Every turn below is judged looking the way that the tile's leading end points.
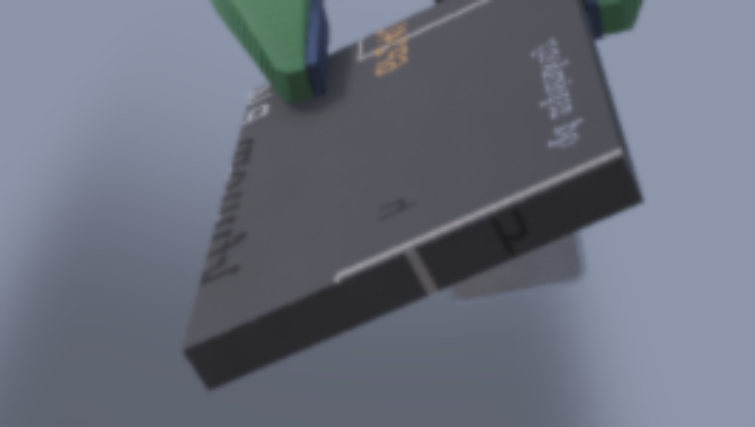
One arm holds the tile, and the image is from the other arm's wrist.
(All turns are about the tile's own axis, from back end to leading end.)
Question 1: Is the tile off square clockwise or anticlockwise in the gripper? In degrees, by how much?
Clockwise, 14.0 deg
